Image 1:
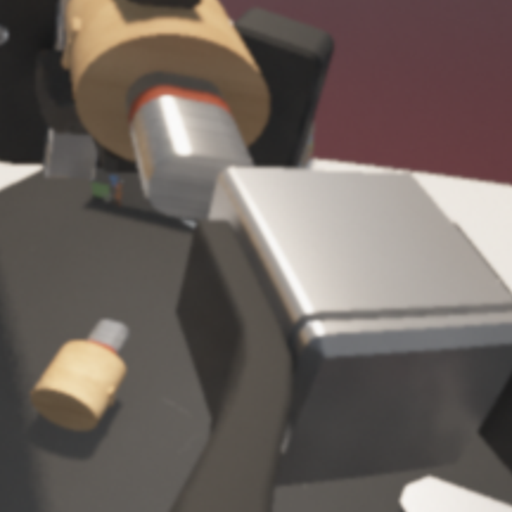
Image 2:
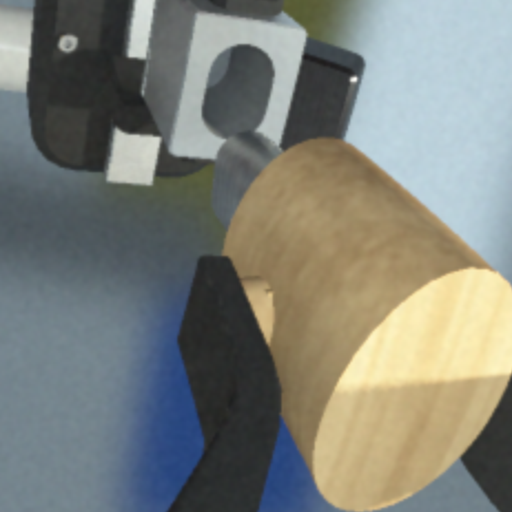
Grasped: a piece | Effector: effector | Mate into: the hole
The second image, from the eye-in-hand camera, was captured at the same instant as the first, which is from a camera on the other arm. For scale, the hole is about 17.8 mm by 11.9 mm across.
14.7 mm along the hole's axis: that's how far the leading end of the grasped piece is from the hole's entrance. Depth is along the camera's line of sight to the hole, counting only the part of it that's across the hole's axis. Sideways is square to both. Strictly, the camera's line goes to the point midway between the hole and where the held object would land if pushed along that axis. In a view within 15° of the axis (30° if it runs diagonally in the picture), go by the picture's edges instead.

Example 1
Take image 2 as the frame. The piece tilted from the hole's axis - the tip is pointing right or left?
left
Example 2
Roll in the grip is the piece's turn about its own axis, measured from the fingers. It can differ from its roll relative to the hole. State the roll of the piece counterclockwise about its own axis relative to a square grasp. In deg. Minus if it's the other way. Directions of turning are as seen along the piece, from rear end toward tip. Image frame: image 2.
+6
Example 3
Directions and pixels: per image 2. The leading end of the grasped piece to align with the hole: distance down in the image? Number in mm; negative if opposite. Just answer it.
-8.3
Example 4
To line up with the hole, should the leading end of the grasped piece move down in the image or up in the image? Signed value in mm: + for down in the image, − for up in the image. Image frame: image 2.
-8.3
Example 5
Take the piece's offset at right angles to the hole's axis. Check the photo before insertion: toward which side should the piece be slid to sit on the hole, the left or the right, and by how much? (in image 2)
The right, 2.3 mm
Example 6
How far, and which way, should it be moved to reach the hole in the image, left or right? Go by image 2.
2.3 mm right
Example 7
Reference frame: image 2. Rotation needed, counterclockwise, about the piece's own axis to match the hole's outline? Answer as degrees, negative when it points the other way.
-6
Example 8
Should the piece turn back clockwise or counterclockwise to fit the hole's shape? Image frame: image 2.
clockwise
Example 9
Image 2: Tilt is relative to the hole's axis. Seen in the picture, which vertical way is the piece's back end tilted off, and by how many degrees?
Up, 4°
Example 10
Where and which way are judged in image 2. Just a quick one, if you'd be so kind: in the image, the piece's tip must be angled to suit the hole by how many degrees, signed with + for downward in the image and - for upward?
-4°
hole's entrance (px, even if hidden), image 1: (302,242)
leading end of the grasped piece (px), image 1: (203,189)
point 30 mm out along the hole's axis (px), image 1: (229,125)
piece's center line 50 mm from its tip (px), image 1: (150,34)
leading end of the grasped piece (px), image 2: (242,177)
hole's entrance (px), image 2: (238,93)
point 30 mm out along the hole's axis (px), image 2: (301,179)
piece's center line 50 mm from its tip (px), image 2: (405,382)
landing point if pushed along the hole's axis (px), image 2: (217,136)
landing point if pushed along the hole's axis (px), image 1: (236,255)
